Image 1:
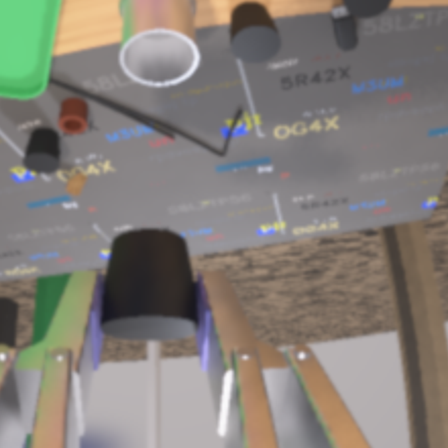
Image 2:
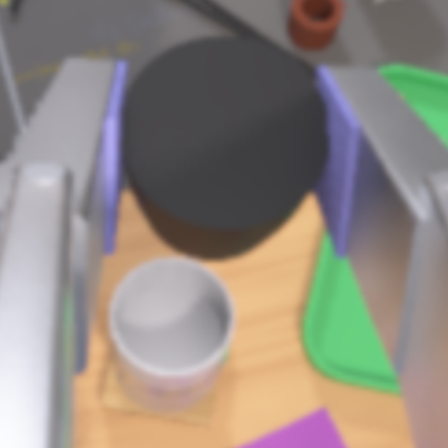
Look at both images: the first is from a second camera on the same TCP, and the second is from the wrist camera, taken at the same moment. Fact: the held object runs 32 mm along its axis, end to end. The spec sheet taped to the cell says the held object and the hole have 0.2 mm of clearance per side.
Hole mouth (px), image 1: (159, 58)
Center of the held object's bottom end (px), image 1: (149, 244)
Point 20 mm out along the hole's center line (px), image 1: (160, 91)
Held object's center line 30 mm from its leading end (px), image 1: (149, 325)
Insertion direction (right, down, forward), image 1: [0.00, -0.89, 0.45]
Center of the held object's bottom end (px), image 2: (212, 194)
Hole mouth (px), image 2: (172, 315)
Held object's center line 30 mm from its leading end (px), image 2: (225, 132)
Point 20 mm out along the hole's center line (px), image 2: (174, 301)
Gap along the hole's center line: 88.4 mm
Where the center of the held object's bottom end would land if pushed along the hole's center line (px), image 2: (191, 295)
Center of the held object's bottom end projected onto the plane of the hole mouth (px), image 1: (147, 68)

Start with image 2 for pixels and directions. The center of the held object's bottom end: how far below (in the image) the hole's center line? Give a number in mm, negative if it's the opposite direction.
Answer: -6.2

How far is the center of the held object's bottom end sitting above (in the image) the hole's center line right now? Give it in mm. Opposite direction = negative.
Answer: 6.2

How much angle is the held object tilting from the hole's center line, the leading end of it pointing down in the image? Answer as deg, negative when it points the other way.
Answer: 0

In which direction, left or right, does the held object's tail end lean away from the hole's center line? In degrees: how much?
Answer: 0°
